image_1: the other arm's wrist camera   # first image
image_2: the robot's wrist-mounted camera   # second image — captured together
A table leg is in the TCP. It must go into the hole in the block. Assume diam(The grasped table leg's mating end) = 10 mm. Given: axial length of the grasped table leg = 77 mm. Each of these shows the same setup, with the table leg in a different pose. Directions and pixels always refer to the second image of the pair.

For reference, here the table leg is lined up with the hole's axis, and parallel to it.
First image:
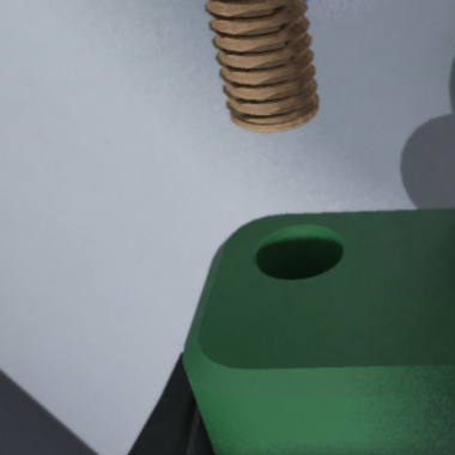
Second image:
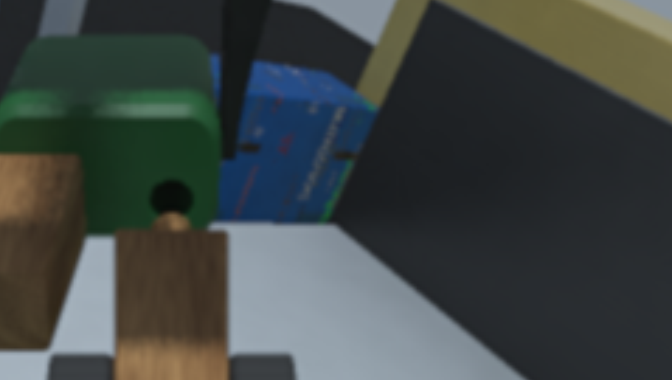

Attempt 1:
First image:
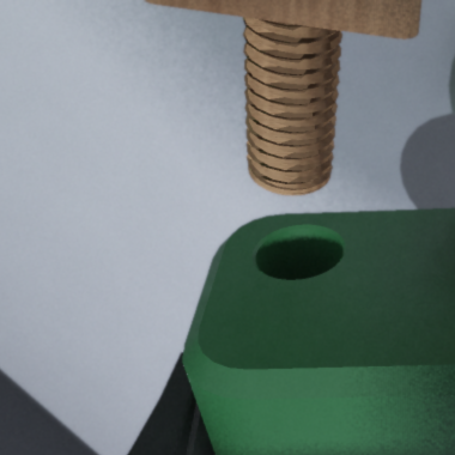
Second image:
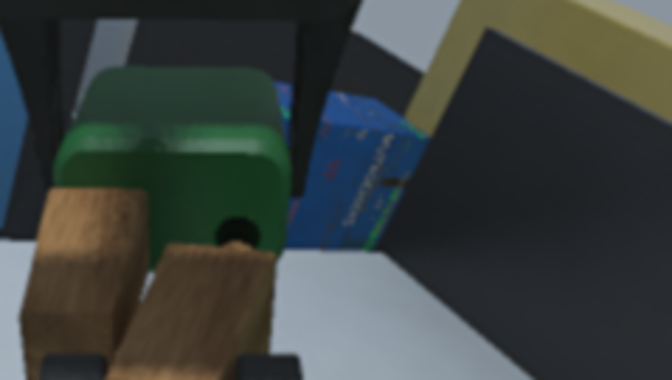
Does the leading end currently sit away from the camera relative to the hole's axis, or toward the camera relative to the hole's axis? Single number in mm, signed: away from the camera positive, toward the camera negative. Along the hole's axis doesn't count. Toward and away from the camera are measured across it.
1.5
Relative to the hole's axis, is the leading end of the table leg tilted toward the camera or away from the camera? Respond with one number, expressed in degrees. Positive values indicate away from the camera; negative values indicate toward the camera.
5
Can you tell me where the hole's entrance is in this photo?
[237, 238]
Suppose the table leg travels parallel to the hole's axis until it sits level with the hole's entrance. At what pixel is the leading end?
[236, 244]
